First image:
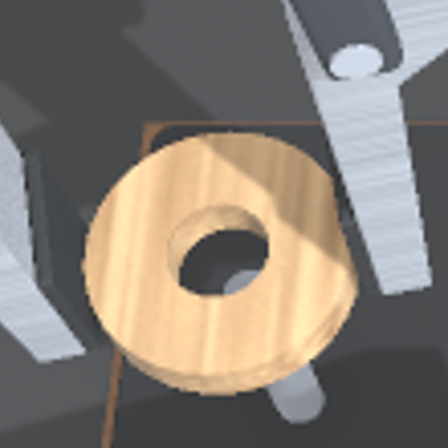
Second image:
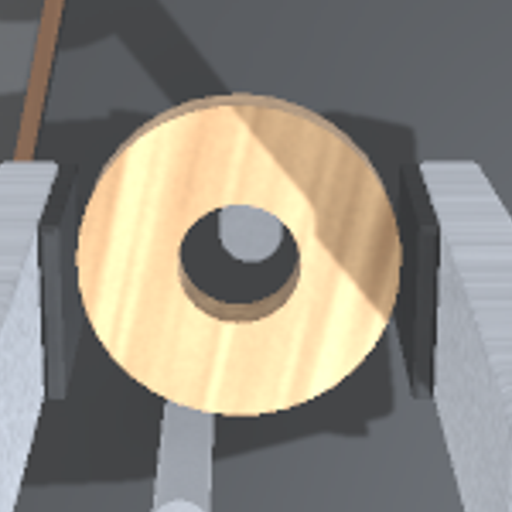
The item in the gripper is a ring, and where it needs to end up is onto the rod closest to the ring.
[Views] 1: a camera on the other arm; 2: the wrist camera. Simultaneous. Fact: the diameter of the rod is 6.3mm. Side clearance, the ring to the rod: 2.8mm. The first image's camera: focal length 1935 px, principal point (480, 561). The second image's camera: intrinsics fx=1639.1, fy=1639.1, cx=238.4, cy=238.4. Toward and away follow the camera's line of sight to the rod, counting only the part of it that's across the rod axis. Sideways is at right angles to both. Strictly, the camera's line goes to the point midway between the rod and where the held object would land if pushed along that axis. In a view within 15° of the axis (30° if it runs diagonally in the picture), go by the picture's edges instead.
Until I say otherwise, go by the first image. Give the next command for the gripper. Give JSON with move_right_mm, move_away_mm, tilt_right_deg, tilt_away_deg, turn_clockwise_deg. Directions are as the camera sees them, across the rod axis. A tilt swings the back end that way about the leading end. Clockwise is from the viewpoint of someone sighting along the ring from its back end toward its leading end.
{"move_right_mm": 1.2, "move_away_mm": -0.4, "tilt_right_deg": 0, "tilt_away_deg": 0, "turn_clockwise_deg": 0}
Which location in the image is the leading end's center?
(228, 273)
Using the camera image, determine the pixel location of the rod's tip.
(249, 293)
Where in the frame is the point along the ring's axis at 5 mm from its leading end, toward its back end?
(218, 253)
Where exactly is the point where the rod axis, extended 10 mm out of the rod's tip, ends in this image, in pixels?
(230, 253)
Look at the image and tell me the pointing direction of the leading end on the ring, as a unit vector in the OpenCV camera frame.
[0.10, 0.32, 0.94]
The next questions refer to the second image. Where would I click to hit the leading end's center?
(239, 247)
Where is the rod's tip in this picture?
(251, 232)
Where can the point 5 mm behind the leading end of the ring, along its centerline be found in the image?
(239, 262)
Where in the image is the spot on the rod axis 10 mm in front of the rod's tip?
(251, 261)
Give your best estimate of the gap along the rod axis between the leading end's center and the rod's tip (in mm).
5.5 mm
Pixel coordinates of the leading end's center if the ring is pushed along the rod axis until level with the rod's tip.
(239, 231)
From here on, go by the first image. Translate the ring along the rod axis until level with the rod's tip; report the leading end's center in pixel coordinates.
(239, 294)
